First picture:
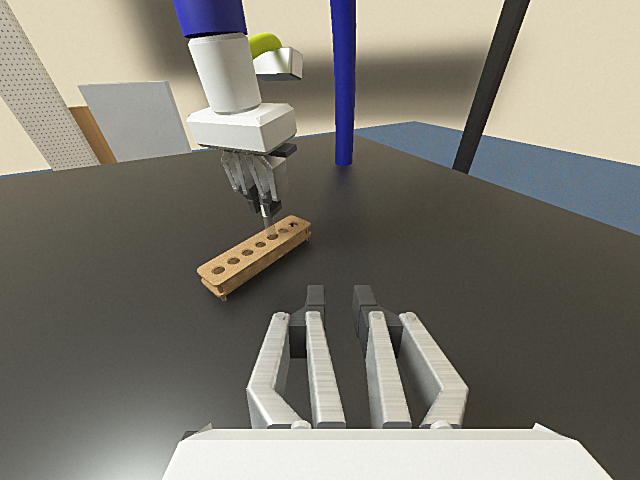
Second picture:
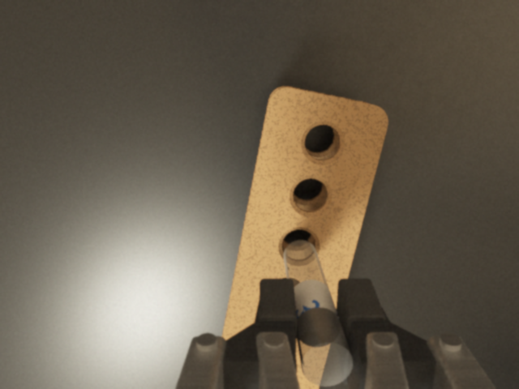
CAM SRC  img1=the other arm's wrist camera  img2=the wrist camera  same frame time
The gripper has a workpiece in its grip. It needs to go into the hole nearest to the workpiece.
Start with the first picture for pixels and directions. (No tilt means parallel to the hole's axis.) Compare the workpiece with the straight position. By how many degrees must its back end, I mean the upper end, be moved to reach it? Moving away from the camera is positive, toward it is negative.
+3°
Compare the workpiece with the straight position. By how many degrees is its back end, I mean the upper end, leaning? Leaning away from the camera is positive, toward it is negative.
-3°
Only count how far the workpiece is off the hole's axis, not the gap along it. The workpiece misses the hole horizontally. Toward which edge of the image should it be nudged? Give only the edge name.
right
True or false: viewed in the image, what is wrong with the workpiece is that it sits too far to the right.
False
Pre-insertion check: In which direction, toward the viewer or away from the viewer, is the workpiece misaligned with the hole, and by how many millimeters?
Toward the viewer, 1.3 mm
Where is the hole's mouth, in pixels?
(272,236)
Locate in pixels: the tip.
(271,234)
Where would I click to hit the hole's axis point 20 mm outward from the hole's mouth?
(270,223)
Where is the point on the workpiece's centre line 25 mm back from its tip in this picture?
(268,218)
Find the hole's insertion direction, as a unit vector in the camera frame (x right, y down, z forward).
[0.04, 0.81, 0.59]
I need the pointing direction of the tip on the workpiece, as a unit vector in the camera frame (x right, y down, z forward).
[0.03, 0.77, 0.64]
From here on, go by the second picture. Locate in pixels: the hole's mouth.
(299,246)
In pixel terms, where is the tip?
(299,254)
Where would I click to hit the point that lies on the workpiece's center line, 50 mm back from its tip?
(319,334)
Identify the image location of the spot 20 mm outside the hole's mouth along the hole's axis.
(303,268)
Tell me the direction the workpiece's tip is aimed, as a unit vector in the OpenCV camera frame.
[-0.04, -0.29, 0.96]
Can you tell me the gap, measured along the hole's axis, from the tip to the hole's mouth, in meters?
0.0038 m
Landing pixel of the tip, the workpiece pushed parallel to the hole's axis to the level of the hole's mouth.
(299,250)
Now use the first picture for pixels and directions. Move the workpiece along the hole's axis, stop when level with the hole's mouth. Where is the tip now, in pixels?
(271,237)
